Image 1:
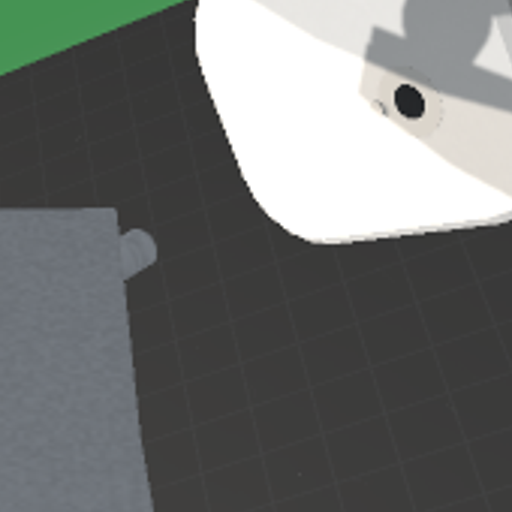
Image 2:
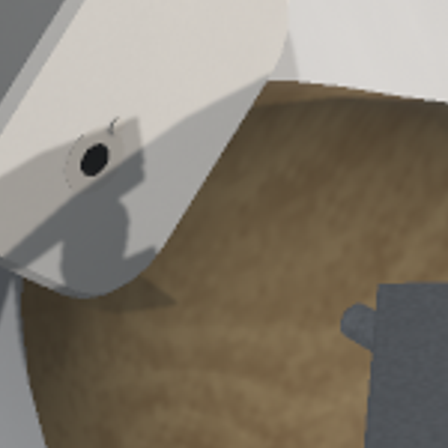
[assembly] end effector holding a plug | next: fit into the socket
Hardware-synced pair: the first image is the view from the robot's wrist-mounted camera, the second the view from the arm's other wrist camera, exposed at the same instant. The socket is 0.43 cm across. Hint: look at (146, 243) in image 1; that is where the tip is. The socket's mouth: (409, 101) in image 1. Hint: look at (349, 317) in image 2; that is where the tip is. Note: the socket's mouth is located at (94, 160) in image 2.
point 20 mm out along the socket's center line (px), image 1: (293, 168)
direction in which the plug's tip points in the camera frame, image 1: [0.76, -0.45, 0.47]
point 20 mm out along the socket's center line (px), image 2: (208, 232)
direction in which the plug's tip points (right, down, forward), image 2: [-0.75, -0.43, 0.50]
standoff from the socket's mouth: 42 mm
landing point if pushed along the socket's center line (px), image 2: (100, 158)
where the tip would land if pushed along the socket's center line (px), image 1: (403, 97)

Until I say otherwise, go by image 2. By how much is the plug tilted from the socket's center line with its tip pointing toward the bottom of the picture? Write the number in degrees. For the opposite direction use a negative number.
2

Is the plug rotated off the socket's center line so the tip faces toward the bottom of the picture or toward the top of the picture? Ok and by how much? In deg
down, 2°

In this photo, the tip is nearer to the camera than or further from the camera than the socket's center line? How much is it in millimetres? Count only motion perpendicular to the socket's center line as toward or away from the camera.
further, 1 mm

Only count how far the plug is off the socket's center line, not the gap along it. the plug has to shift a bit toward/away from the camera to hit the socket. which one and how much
toward, 1 mm
